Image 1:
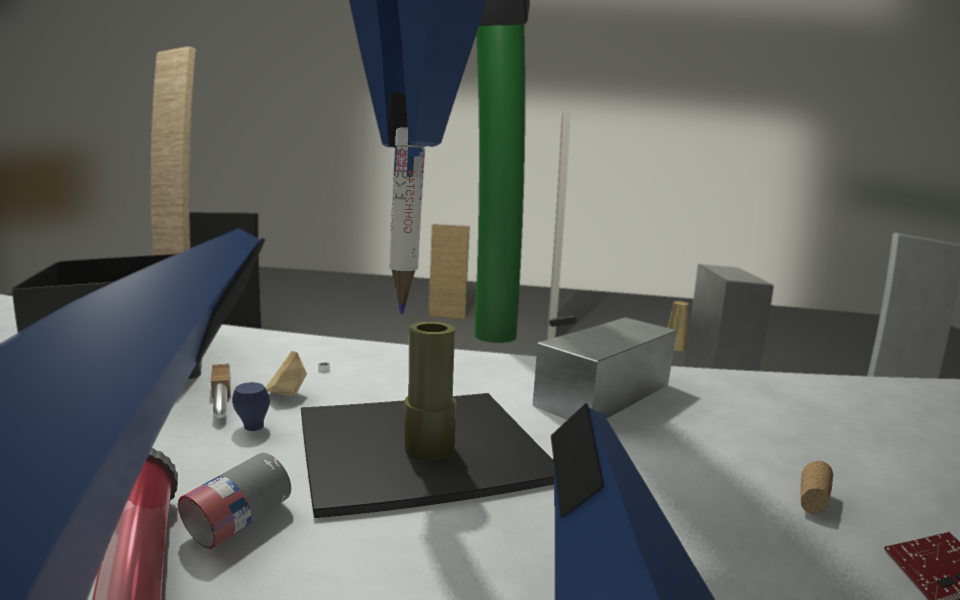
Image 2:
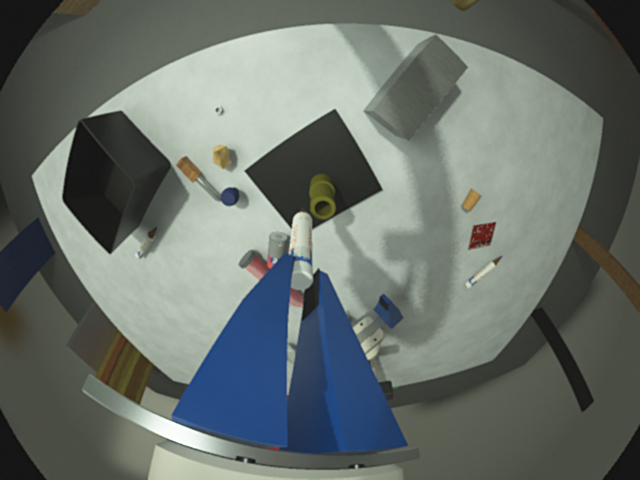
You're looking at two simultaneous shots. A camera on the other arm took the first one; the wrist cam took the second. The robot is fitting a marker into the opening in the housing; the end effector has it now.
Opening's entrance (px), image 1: (432, 327)
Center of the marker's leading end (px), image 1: (401, 313)
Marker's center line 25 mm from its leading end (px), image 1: (403, 267)
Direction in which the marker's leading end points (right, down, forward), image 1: [-0.07, 0.97, 0.24]
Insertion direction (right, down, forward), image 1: [-0.05, 0.97, 0.22]
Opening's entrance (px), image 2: (323, 208)
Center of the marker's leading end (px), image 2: (303, 207)
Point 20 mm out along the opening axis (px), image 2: (323, 217)
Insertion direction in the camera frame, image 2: [-0.03, -0.57, 0.82]
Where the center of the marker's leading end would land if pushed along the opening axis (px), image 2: (303, 205)
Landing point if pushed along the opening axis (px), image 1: (401, 322)

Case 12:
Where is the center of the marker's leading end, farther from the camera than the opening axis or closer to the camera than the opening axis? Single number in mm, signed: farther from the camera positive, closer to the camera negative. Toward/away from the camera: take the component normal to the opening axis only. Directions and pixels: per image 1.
8.8

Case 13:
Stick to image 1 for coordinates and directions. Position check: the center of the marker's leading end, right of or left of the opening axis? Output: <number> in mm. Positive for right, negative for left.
-16.2

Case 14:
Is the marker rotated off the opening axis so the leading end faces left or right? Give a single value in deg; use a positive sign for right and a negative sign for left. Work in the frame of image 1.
-1.2

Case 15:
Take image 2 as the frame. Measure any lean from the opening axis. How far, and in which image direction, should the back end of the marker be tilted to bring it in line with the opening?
1.7° to the left

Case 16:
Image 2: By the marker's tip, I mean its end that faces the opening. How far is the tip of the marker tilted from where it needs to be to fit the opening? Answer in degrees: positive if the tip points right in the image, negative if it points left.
-1.7°
